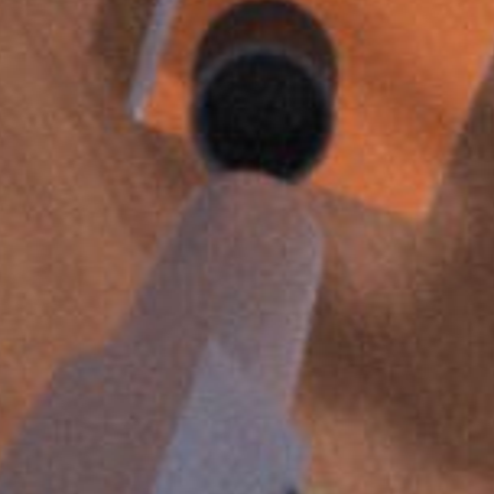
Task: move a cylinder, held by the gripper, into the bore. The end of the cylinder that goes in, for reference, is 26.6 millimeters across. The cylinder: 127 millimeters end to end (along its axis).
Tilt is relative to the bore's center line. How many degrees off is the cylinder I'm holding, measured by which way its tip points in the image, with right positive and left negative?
5°

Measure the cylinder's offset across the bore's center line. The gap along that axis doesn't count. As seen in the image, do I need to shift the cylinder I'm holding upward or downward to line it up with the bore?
upward

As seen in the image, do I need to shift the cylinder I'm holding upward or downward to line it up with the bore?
upward

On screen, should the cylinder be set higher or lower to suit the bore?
higher
